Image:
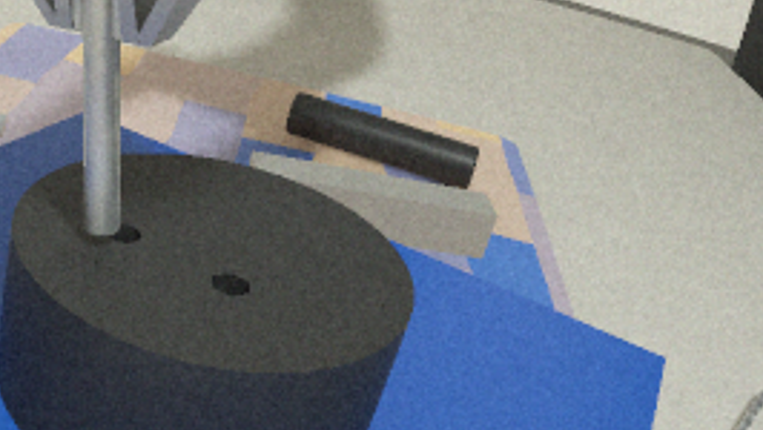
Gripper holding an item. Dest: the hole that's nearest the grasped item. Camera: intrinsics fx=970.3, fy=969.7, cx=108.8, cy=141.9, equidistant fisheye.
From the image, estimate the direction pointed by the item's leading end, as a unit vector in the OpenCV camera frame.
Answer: [0.00, 0.91, 0.41]

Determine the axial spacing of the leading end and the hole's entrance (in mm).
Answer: 2.0 mm

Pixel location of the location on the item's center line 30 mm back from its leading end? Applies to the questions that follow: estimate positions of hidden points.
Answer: (101,19)

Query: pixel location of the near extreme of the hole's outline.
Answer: (121,242)

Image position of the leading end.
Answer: (102,231)

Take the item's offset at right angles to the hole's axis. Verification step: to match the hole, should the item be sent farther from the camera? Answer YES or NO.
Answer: YES

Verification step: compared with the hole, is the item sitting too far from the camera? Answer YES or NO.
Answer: NO

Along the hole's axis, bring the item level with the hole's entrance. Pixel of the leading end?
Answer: (100,244)

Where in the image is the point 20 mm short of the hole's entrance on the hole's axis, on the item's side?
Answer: (146,103)

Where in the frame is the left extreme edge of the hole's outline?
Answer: (105,230)

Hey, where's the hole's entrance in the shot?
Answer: (123,233)

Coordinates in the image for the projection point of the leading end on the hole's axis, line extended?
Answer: (125,221)
